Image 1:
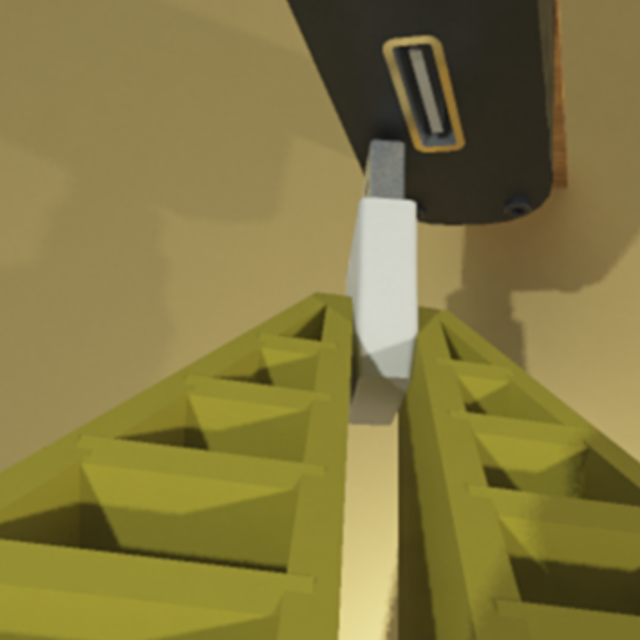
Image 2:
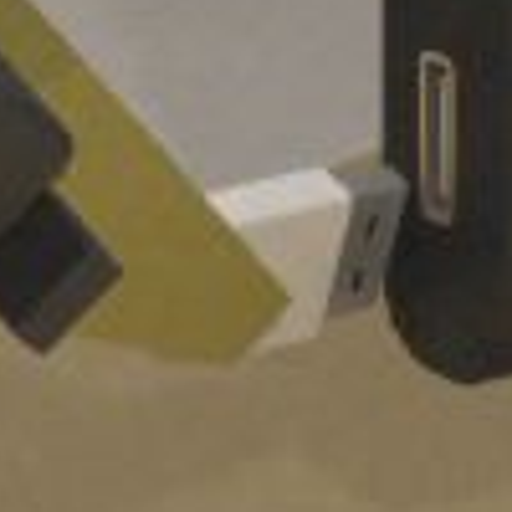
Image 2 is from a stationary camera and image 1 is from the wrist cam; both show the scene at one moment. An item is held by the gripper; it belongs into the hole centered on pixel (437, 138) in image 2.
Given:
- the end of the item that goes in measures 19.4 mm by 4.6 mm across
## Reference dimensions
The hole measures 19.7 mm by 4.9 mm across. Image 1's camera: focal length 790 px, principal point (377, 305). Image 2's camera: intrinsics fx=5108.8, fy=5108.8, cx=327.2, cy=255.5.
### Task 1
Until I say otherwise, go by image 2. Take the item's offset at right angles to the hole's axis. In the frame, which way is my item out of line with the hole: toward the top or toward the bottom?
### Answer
bottom
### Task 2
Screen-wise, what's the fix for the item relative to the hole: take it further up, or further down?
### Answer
Take it further up on the screen.
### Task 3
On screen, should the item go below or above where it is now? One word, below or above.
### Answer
above
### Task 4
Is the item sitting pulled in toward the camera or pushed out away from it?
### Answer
Pushed out away from the camera, 14 mm.
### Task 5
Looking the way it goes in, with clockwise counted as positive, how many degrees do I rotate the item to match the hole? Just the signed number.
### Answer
-21
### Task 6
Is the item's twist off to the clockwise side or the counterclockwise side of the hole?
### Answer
clockwise
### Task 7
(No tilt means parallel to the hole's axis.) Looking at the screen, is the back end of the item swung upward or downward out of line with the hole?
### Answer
downward
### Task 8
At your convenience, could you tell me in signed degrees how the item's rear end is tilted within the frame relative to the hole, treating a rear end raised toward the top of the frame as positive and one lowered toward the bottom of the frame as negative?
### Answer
-2°
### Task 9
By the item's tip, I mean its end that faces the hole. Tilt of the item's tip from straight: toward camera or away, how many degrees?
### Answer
Away, 5°
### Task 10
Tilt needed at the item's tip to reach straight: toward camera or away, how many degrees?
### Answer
Toward, 5°
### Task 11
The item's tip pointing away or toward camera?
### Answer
away
